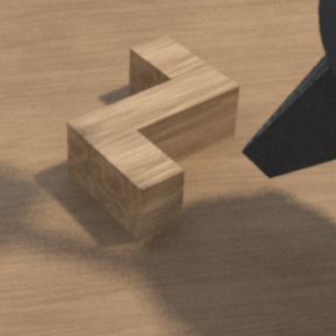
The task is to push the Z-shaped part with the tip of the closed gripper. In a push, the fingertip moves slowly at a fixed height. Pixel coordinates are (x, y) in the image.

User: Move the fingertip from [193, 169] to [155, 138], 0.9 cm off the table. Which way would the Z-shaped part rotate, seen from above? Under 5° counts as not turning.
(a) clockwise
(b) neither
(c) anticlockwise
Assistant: b

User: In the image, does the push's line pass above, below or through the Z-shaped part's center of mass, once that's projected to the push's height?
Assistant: Through it
